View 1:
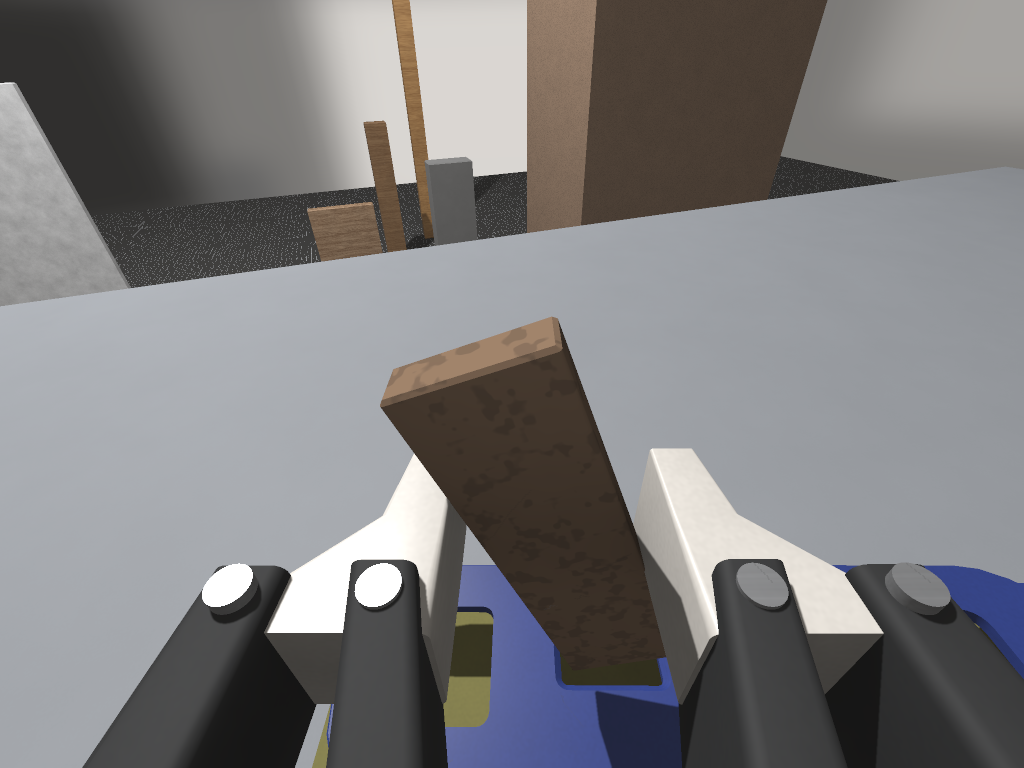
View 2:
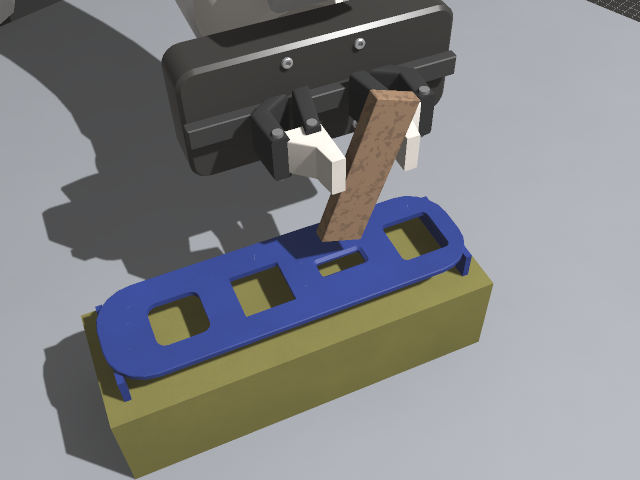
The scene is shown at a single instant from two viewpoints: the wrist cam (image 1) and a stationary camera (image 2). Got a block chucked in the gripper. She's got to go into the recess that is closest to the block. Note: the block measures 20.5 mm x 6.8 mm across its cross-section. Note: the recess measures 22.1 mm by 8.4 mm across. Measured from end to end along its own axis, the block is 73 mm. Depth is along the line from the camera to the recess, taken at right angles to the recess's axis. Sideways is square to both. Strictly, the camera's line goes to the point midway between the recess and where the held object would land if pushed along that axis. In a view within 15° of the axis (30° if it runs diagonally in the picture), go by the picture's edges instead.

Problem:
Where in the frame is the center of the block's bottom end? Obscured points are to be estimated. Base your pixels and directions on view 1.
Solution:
[620, 645]

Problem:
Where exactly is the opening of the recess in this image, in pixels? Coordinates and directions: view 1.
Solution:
[610, 661]

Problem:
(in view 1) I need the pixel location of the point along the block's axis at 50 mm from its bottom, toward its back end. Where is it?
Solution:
[538, 492]

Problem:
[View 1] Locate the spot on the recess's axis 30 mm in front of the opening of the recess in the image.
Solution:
[628, 589]

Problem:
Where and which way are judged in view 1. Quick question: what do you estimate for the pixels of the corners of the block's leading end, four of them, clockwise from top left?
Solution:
[572, 638], [666, 623], [674, 654], [575, 668]

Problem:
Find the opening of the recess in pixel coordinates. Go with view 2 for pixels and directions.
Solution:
[340, 261]

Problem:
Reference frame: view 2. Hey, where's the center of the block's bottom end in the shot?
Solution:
[338, 236]

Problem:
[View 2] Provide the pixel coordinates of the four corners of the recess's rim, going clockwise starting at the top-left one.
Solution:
[315, 262], [358, 247], [366, 259], [322, 275]

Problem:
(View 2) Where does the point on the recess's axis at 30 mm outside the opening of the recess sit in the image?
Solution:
[341, 215]

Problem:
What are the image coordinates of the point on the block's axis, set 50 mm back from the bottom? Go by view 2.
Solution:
[375, 144]

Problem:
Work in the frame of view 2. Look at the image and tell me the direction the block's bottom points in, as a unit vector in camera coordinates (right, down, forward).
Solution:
[-0.29, 0.75, 0.60]

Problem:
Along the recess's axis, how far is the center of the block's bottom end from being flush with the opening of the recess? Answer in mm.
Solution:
14.1 mm

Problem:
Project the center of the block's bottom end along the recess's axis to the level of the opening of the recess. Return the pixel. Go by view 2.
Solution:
[338, 256]

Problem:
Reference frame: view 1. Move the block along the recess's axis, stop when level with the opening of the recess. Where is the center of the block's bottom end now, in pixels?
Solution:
[612, 675]

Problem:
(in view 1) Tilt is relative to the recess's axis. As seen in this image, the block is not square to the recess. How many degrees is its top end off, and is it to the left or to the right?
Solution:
18 degrees, to the left

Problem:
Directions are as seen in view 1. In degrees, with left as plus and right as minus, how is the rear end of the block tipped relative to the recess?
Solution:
+18°

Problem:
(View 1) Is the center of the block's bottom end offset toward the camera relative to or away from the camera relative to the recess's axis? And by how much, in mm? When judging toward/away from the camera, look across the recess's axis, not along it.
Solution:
toward, 2.6 mm

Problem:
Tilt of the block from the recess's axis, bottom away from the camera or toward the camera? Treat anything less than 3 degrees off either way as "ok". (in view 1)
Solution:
away
